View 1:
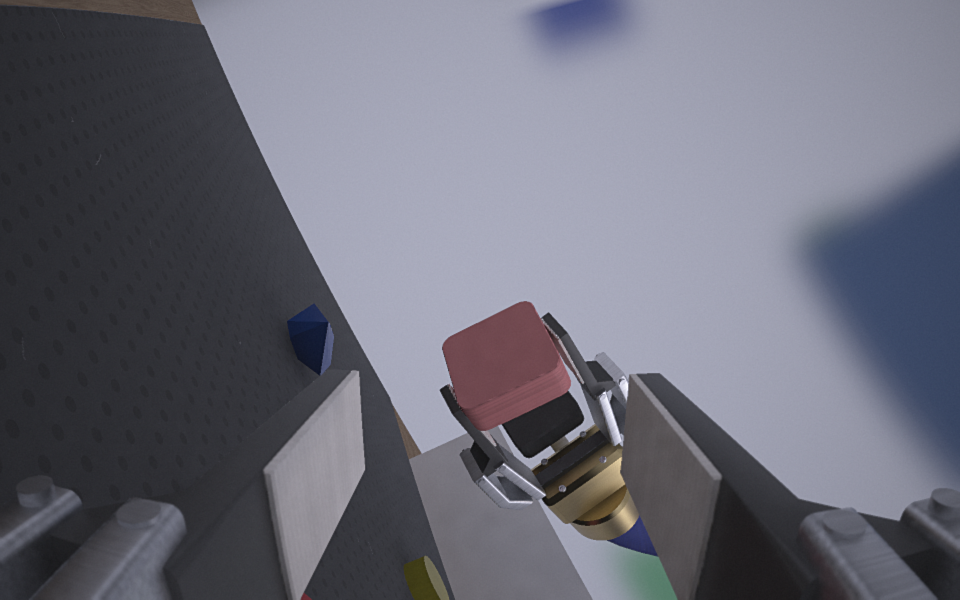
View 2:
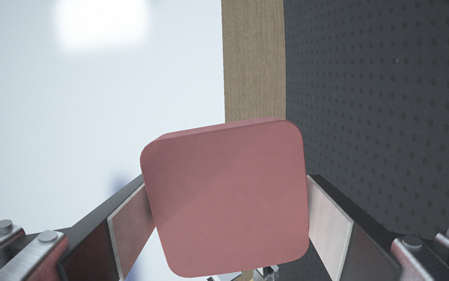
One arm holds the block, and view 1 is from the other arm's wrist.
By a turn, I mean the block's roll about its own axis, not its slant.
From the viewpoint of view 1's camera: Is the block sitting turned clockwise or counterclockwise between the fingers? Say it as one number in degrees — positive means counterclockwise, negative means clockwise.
-10
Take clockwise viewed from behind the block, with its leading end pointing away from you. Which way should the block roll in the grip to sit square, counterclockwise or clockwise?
Clockwise
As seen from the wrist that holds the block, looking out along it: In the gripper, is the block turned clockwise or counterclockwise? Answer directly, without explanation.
Counterclockwise
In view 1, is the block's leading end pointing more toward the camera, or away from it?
Toward
